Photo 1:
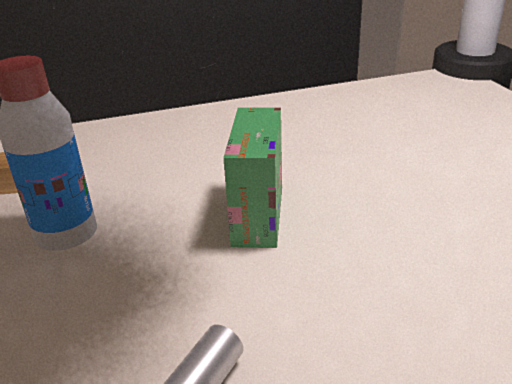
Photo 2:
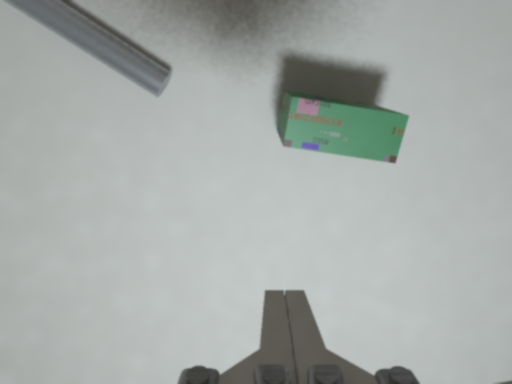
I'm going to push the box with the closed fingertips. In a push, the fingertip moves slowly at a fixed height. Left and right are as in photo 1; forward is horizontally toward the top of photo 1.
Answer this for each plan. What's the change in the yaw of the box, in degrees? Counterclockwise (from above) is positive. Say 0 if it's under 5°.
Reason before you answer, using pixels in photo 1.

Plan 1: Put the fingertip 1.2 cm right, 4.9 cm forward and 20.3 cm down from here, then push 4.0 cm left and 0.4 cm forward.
Center of mass: [256, 175]
Path: [321, 207] to [266, 206]
Looking along the push, its line passes 0.5 cm right of the center of mass.
Pushing on the right turns it counterclockwise.
Answer: 8
